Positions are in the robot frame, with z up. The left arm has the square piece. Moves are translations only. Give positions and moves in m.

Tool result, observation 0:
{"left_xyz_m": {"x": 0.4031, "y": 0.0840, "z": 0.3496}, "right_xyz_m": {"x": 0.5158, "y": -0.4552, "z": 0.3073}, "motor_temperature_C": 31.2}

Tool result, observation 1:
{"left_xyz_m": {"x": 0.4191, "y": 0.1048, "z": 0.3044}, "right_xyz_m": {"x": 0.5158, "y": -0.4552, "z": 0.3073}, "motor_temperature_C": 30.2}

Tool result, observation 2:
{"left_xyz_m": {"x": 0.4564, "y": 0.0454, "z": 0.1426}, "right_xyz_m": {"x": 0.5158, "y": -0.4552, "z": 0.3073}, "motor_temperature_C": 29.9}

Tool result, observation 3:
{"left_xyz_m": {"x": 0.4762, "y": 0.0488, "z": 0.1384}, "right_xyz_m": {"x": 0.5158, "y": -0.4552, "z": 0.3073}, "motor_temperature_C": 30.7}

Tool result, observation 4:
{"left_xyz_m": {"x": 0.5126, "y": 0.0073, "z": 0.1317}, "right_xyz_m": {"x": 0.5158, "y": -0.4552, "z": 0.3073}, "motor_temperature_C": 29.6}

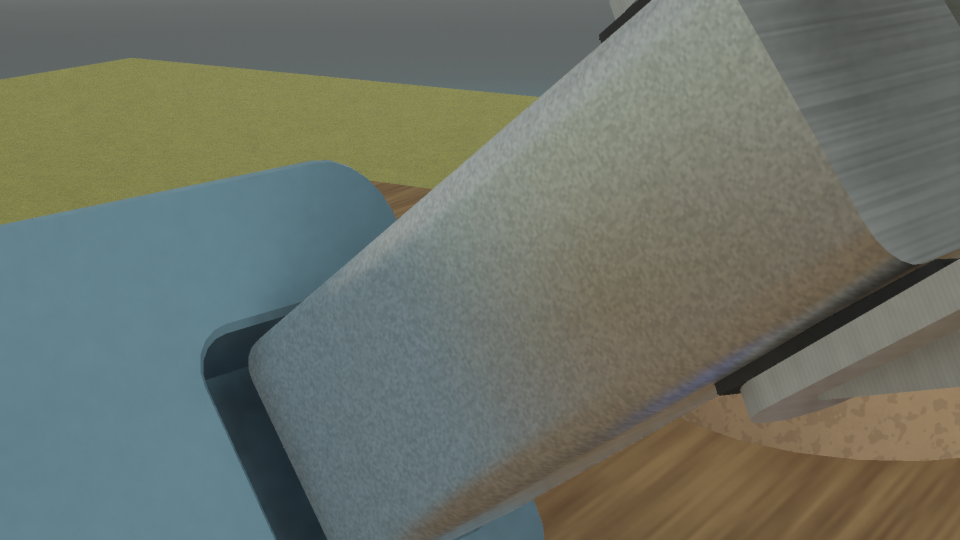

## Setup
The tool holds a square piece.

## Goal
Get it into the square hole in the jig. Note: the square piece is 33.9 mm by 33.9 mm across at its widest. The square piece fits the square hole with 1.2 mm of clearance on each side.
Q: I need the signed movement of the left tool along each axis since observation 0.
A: {"x": 0.1095, "y": -0.0767, "z": -0.2179}
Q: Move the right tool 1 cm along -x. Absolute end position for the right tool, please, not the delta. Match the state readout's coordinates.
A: {"x": 0.5058, "y": -0.4552, "z": 0.3073}
